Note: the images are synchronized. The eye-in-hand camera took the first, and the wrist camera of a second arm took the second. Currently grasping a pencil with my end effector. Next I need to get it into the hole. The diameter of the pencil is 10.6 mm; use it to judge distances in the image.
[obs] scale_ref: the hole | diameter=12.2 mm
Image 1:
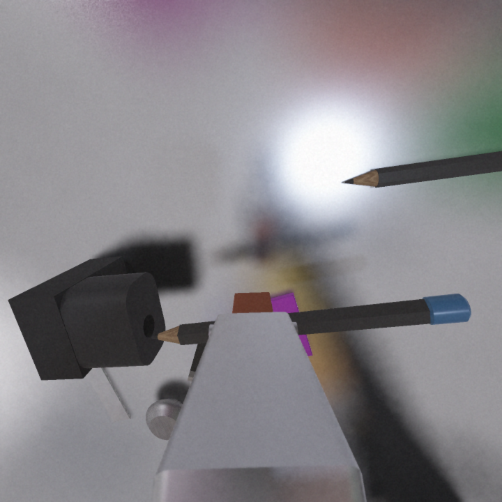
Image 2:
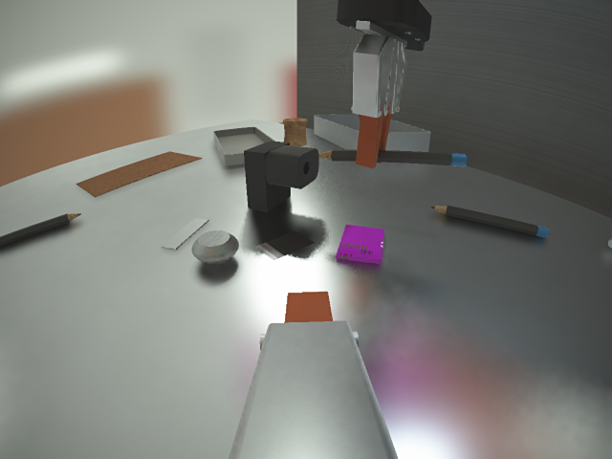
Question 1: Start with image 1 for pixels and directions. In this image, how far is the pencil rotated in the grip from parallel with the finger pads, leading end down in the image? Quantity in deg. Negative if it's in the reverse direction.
11

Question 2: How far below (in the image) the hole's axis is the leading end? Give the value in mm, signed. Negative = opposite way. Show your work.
Leading end at (152,337), hole at (149,325)
Gap along the axis ≈ 7.8 mm
Pushed straight in, it lands at (136,338)
Its miss has a component of 11.5 px down in the image
Scale that way ≈ 2.04 px/mm
Offset = 11.5 / 2.04 = 5.6 mm
=> 5.6

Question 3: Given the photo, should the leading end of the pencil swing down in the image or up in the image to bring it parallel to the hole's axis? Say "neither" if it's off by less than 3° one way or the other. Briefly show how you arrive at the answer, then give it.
Leading end at (152,337)
50 mm back along its center line: (251,327)
If it were straight, that would be at (254,331)
The difference has a component of 4.2 px up in the image
At about 2.29 px/mm, that's 4.2 / 2.29 = 1.8 mm
Its tail end leans asin(1.8 / 50) = 2° that way, so its leading end points down in the image
=> neither

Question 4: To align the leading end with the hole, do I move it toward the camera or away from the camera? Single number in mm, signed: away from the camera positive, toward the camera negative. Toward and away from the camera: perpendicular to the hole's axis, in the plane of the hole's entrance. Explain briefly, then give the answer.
Image 1: leading end at (152,337), hole at (149,325)
Image 2: leading end at (314,155), hole at (306,168)
Let g be the gap along the axis, d the offset away from image 1's camera, and s the offset downward in image 1
s ≈ 5.6 mm
In image 1 it looks 1.5 mm out along the axis: 0.89 g + 0.46 d - 0.01 s = 1.5
In image 2 it looks -12.7 mm across the axis (down is positive): 0.97 d - 0.23 s = -12.7
Solving: g = 7.8 mm, d = -11.8 mm
=> 11.8

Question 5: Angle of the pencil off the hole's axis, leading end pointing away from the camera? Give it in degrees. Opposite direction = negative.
8

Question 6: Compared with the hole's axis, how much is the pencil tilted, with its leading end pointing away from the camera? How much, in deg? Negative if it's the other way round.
8

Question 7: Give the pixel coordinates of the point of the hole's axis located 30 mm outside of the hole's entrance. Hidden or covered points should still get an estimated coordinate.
(203,322)

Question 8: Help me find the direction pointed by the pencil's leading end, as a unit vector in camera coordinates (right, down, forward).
[-0.96, 0.16, 0.22]

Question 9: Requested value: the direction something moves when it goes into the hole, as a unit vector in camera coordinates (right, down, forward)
[-0.99, 0.09, 0.10]

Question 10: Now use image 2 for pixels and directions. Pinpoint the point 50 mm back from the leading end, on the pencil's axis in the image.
(369,155)

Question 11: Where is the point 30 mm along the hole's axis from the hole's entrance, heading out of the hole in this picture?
(336,172)

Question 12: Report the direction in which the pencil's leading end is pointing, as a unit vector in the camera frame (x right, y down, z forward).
[-0.93, -0.08, 0.35]

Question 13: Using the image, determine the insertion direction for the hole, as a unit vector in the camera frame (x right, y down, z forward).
[-0.89, -0.22, 0.40]

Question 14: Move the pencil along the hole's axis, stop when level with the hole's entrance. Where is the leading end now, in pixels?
(307,154)

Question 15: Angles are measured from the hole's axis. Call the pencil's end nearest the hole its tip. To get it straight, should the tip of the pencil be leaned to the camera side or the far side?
Lean it 4° to the far side.
